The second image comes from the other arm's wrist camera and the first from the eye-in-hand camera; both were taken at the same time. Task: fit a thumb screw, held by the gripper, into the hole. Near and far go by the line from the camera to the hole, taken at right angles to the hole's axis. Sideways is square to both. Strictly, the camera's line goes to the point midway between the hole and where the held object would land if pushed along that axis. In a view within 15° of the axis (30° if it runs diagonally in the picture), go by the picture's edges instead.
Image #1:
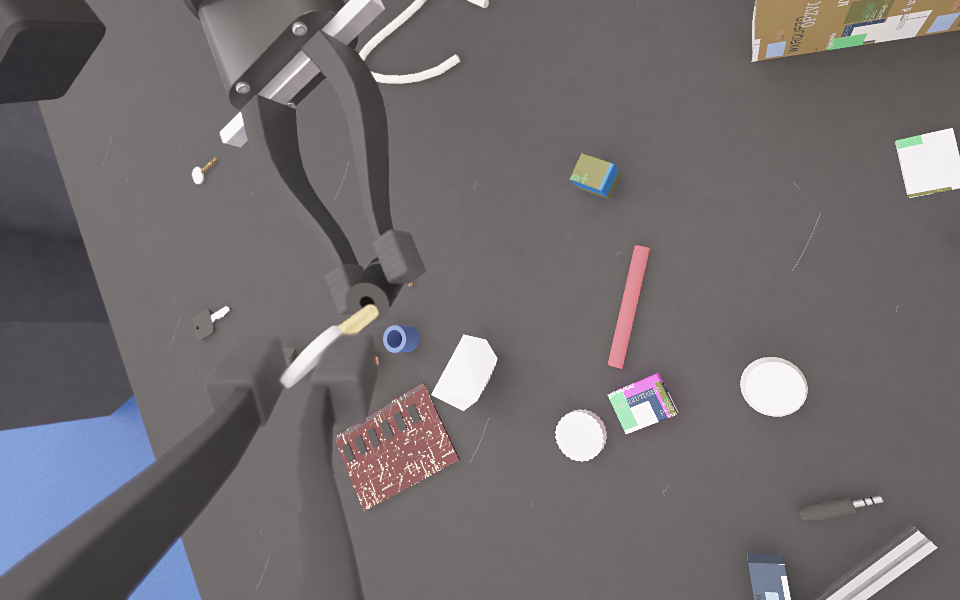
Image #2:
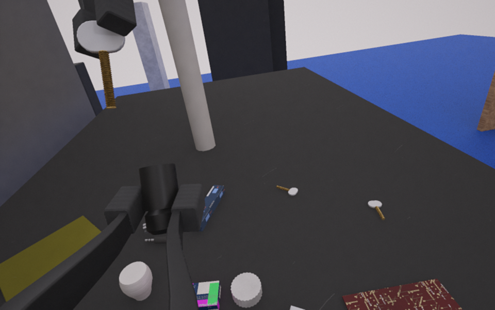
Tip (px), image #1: (371, 311)
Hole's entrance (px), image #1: (367, 303)
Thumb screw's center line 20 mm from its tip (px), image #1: (332, 340)
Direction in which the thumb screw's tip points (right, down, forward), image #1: [0.25, -0.30, 0.92]
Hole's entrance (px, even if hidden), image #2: (157, 166)
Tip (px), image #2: (111, 108)
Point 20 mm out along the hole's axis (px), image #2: (151, 120)
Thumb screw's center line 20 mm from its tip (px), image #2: (104, 59)
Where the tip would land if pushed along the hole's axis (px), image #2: (118, 172)
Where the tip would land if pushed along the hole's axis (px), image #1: (396, 273)
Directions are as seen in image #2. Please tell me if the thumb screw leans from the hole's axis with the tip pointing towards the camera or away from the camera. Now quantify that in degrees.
11° away
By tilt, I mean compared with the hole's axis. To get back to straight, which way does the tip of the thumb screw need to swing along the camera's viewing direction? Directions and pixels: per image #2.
Toward the camera
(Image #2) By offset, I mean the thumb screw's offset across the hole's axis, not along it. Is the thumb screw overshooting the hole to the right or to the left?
left
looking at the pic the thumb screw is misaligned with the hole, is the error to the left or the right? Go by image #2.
to the left
